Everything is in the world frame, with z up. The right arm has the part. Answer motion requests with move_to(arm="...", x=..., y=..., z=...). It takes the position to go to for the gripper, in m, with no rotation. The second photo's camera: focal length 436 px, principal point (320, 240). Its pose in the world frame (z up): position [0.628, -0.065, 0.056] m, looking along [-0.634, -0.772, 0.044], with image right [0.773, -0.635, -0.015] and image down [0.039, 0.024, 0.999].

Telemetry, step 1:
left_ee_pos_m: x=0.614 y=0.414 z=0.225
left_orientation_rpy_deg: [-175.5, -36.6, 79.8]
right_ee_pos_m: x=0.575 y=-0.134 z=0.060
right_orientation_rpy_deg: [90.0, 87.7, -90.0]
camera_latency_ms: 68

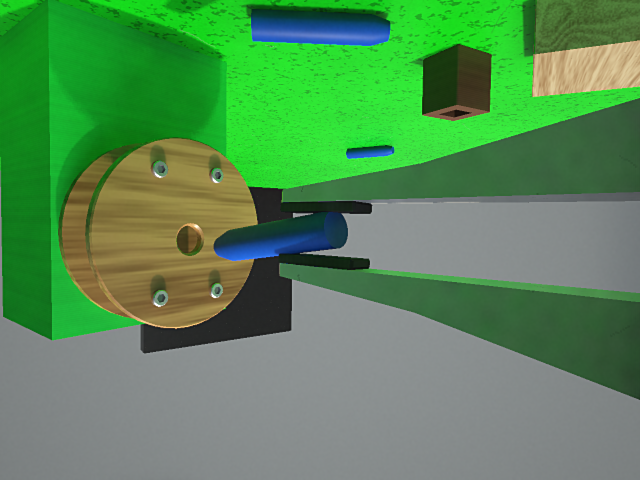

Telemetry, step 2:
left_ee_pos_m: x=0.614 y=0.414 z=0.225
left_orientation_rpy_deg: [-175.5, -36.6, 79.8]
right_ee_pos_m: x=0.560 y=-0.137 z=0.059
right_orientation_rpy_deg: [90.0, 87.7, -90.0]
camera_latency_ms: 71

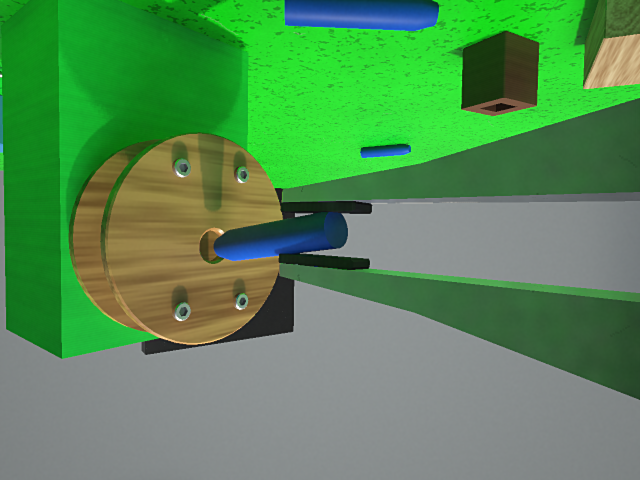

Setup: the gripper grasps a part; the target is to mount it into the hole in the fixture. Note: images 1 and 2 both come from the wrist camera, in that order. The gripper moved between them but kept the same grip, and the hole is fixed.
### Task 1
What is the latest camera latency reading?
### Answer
71 ms
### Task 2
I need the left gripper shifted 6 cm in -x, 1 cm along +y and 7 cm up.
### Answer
move_to(arm="left", x=0.554, y=0.424, z=0.295)
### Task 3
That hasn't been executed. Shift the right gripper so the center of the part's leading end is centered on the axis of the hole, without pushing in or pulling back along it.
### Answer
move_to(arm="right", x=0.560, y=-0.137, z=0.059)
